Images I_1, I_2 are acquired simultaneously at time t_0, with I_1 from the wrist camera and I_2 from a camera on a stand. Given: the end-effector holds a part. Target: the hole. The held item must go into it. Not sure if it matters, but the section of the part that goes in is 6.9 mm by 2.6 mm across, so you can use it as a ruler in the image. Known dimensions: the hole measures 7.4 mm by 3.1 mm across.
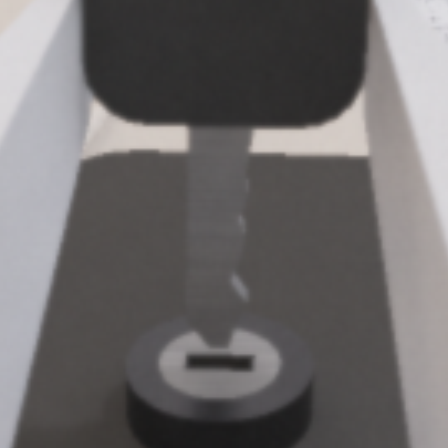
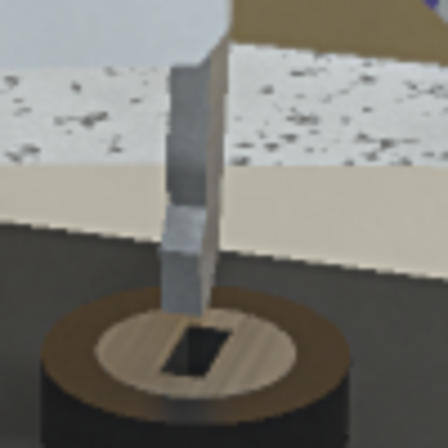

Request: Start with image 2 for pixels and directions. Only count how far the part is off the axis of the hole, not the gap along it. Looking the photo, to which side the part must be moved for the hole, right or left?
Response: Right
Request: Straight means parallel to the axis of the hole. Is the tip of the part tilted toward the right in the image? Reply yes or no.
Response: no
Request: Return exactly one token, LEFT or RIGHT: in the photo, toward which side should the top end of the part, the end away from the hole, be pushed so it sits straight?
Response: LEFT
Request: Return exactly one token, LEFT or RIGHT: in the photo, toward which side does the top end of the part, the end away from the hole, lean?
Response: RIGHT
